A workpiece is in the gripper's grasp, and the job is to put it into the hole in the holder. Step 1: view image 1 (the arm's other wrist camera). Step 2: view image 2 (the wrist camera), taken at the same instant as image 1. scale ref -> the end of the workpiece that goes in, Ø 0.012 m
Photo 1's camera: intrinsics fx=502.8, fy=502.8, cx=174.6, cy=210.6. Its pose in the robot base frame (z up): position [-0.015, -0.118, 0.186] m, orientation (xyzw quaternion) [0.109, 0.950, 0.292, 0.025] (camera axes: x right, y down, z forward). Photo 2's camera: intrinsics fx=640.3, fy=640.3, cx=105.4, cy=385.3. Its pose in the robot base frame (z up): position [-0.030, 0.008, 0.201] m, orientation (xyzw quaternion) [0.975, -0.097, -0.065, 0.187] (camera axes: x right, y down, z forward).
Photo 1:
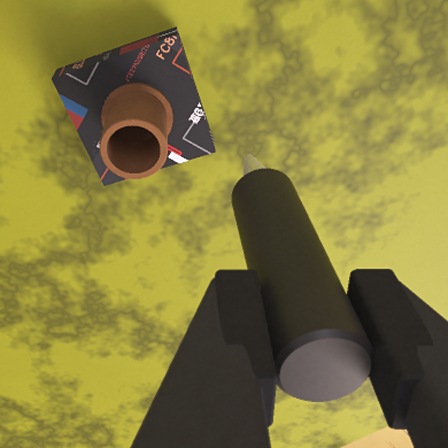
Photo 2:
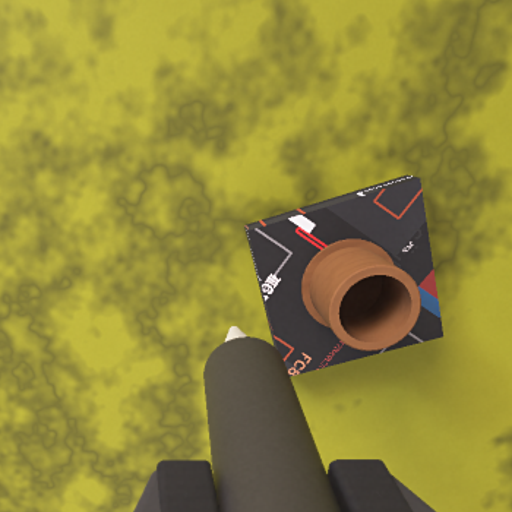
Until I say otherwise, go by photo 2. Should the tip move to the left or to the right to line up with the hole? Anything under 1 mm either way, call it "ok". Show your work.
Tip at (234, 330), hole at (375, 309)
Gap along the axis ≈ 11.8 mm
Pushed straight in, it lands at (229, 317)
Its miss has a component of 143.9 px to the left
Scale that way ≈ 3.98 px/mm
Offset = 143.9 / 3.98 = 36.2 mm
So: right
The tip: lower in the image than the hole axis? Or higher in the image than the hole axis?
lower
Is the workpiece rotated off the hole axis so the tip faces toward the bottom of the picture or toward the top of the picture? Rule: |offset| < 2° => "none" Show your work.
Tip at (234, 330)
50 mm back along its center line: (258, 434)
If it were straight, that would be at (261, 417)
The difference has a component of 17.1 px toward the bottom of the picture
At about 5.25 px/mm, that's 17.1 / 5.25 = 3.3 mm
Its tail end leans asin(3.3 / 50) = 4° that way, so its tip points toward the top of the picture
So: up
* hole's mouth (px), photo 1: (133, 150)
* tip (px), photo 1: (248, 157)
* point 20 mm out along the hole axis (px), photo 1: (130, 181)
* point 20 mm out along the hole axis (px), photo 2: (401, 333)
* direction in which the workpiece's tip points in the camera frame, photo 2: [0.10, -0.44, 0.89]
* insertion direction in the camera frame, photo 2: [0.09, -0.38, 0.92]
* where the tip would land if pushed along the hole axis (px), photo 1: (243, 140)
